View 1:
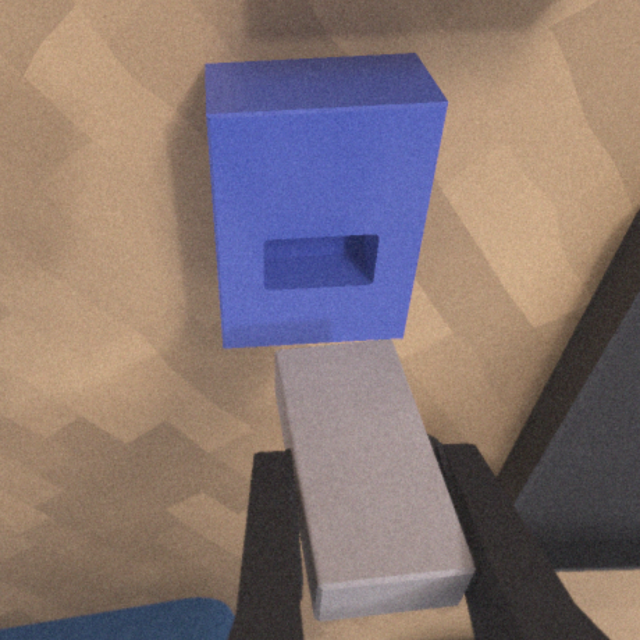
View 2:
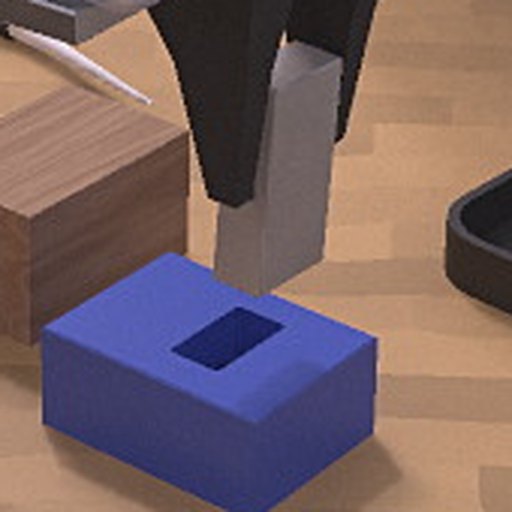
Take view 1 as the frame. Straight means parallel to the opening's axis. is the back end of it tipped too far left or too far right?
right

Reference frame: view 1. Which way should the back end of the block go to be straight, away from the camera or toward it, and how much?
Toward the camera, 2.3 degrees.

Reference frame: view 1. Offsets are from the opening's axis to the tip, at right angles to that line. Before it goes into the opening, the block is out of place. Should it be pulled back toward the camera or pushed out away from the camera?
Pulled back

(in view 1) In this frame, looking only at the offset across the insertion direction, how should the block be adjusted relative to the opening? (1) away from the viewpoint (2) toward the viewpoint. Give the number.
2

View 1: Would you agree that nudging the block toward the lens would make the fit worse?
No

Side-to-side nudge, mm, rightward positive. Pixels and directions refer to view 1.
2 mm

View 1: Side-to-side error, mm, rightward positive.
-2 mm

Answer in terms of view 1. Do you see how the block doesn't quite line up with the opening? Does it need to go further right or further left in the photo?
It needs to go further right.
